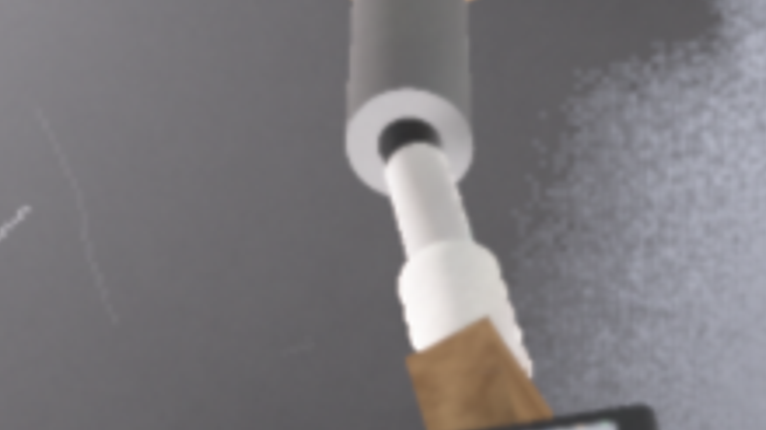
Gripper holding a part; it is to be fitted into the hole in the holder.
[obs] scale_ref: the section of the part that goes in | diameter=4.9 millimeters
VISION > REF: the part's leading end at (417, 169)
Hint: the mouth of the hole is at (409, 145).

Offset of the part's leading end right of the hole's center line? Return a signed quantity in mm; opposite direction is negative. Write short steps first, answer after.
Tip at (417, 169), hole at (409, 145)
Gap along the axis ≈ 5.4 mm
Pushed straight in, it lands at (417, 132)
Its miss has a component of 7.5 px right
Scale that way ≈ 12.6 px/mm
Offset = 7.5 / 12.6 = 0.6 mm
Final answer: +0.6
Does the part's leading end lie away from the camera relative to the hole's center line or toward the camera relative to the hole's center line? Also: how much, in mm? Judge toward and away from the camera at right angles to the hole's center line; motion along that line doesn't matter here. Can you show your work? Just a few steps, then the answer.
Tip at (417, 169), hole at (409, 145)
Gap along the axis ≈ 5.4 mm
Pushed straight in, it lands at (417, 132)
Its miss has a component of 13.5 px toward the camera
Scale that way ≈ 10.89 px/mm
Offset = 13.5 / 10.89 = 1.2 mm
Final answer: 1.2 mm toward
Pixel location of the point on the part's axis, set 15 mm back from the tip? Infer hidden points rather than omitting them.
(450, 283)
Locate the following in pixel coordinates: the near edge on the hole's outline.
(409, 117)
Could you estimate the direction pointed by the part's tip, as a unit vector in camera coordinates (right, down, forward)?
[-0.24, -0.69, 0.69]
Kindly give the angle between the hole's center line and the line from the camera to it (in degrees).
32
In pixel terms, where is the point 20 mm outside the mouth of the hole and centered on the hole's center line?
(410, 295)
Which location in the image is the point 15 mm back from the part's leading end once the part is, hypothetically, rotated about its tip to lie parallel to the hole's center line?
(418, 285)
